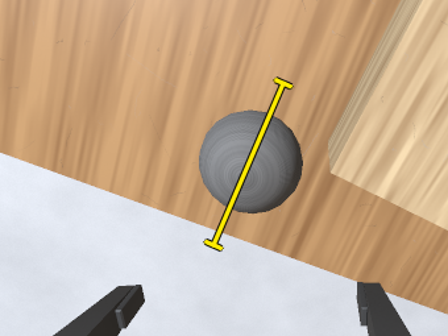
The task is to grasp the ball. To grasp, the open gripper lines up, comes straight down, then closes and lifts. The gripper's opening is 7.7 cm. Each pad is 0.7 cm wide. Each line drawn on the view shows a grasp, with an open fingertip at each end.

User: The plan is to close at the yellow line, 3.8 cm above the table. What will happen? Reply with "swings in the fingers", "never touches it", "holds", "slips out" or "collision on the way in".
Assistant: slips out
